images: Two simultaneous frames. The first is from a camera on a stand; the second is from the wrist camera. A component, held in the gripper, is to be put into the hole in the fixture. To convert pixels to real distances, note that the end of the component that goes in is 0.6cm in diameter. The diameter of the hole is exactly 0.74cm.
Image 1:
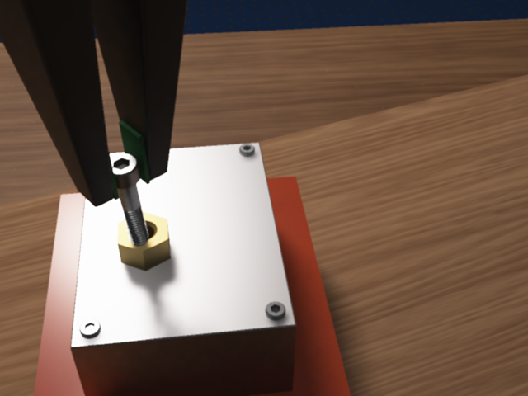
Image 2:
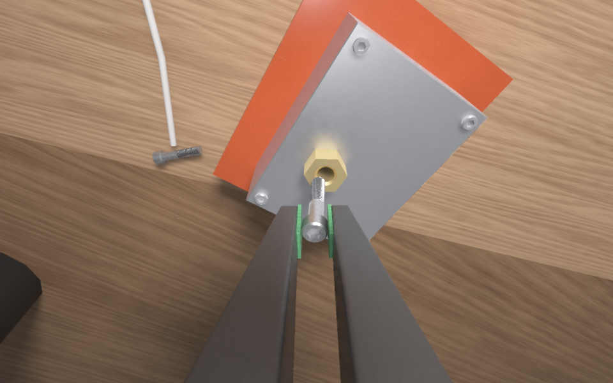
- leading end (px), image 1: [139, 239]
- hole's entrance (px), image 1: [142, 230]
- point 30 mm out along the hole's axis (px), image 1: [131, 157]
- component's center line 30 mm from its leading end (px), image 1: [122, 169]
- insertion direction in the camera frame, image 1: [-0.01, 0.74, 0.67]
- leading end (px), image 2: [318, 182]
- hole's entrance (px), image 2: [325, 175]
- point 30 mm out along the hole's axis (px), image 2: [328, 220]
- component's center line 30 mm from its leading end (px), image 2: [314, 229]
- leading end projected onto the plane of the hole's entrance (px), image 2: [318, 181]
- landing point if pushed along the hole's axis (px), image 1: [139, 240]

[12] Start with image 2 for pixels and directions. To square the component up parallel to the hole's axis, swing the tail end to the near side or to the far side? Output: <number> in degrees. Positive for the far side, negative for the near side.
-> -1.3

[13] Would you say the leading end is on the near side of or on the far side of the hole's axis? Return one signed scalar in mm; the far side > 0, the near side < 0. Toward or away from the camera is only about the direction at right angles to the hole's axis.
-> 2.8

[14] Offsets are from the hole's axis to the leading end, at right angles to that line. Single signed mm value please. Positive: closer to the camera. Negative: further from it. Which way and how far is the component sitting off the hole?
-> -2.8
